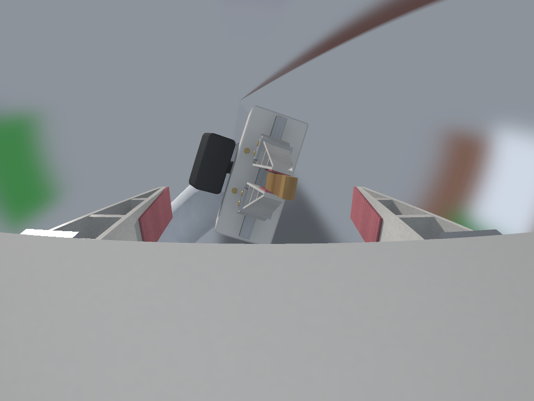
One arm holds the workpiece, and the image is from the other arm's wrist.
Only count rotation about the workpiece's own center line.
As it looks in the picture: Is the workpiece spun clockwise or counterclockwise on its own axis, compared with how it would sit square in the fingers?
counterclockwise
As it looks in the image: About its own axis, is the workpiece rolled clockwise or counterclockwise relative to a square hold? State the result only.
counterclockwise
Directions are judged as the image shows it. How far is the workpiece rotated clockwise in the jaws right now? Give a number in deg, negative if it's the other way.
-8
